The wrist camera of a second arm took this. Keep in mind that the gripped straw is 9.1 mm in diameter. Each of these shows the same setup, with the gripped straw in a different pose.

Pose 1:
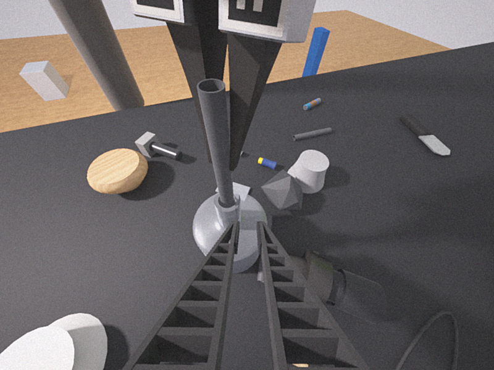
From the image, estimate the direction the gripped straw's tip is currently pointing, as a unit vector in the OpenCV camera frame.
[-0.02, 0.57, 0.82]

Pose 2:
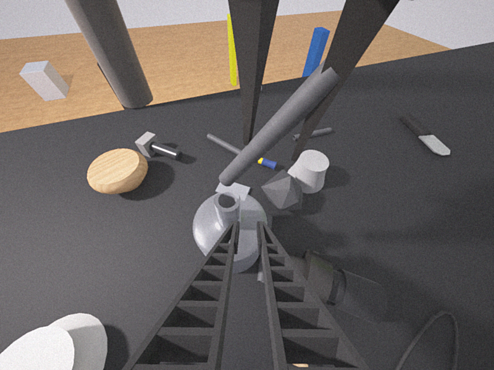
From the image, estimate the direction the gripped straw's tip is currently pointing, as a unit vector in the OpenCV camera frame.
[-0.55, 0.45, 0.71]

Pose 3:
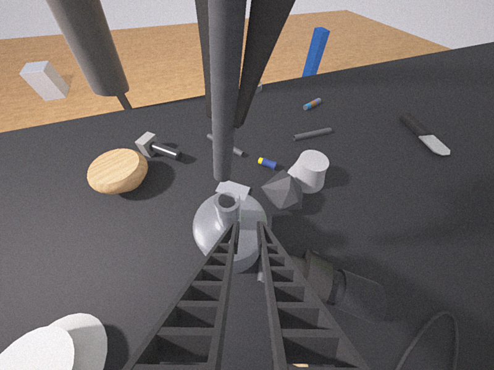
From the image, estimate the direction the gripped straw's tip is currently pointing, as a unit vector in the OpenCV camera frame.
[-0.13, 0.60, 0.79]

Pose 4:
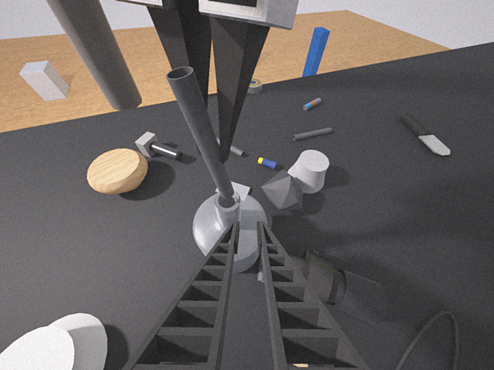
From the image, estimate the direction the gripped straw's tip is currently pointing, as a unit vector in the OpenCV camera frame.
[0.13, 0.58, 0.81]

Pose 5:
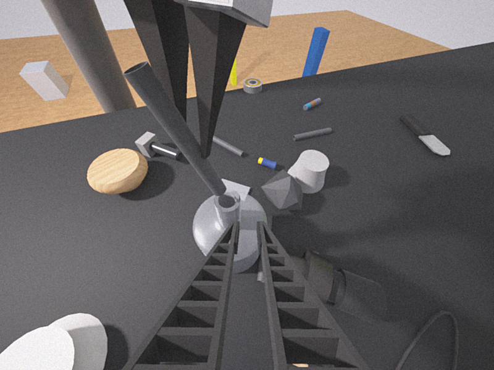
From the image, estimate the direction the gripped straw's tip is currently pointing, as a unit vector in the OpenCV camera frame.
[0.27, 0.59, 0.76]

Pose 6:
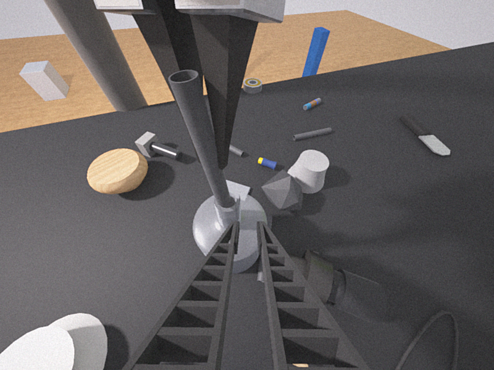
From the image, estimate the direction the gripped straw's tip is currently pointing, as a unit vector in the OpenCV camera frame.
[0.07, 0.60, 0.80]

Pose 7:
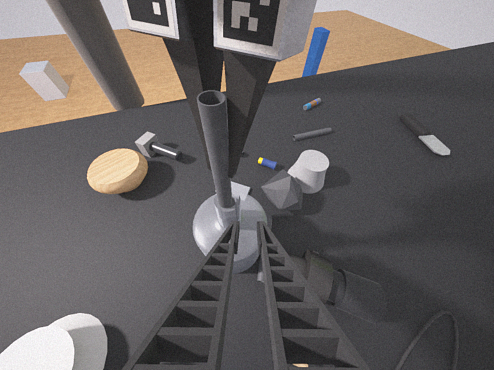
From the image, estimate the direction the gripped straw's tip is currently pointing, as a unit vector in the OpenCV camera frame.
[-0.04, 0.55, 0.83]

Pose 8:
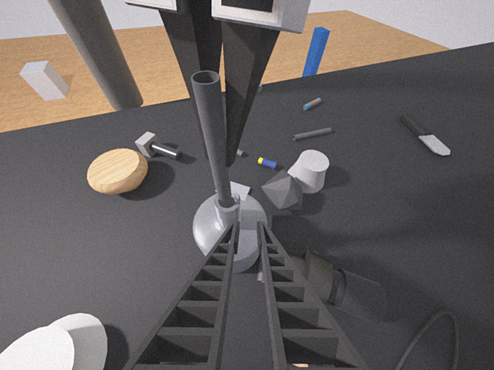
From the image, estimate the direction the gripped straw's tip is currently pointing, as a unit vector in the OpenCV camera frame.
[-0.02, 0.57, 0.82]
